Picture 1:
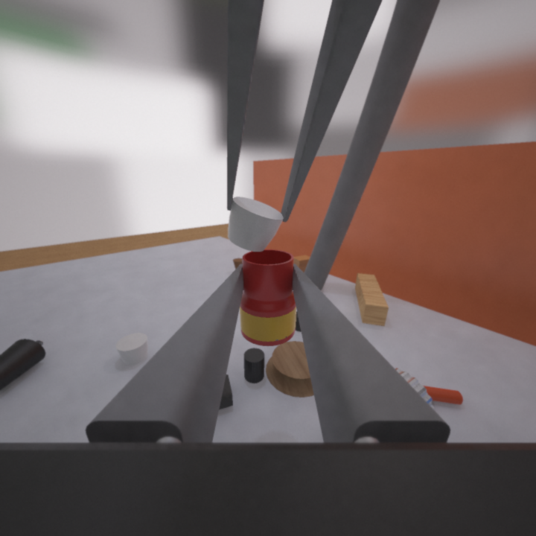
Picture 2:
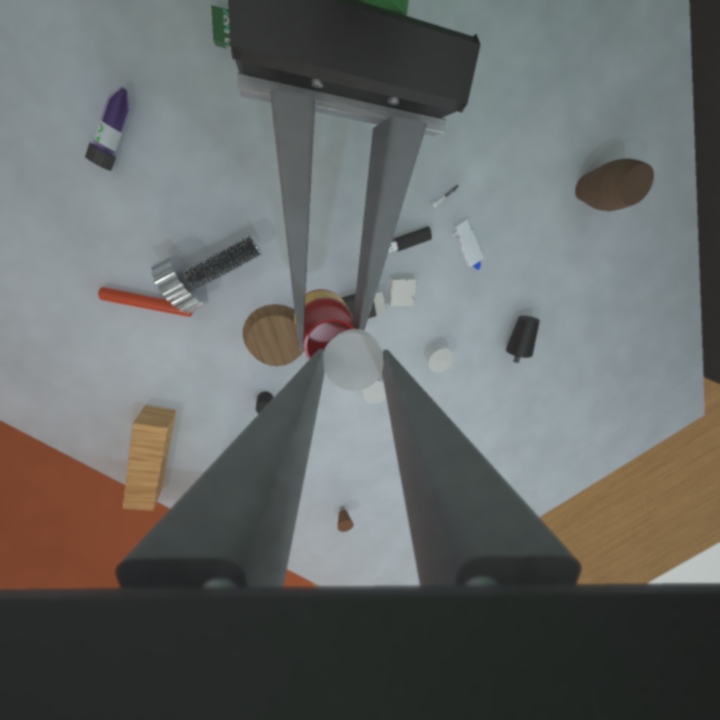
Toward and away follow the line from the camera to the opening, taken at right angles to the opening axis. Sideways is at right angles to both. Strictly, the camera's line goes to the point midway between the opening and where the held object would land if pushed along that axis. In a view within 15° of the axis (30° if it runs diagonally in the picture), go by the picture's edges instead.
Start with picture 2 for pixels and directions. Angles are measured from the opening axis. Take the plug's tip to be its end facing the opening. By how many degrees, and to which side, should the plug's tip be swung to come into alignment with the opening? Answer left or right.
15 degrees, left

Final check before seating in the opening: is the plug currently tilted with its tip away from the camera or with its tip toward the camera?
It is tilted with its tip 16° away from the camera.

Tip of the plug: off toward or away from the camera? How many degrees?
Away, 16°

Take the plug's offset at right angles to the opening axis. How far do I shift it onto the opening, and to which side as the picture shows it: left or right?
13.1 mm to the left

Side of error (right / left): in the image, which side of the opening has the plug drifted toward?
Right

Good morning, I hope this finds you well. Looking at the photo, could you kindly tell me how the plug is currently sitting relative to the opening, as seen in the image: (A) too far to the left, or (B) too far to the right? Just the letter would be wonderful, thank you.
B
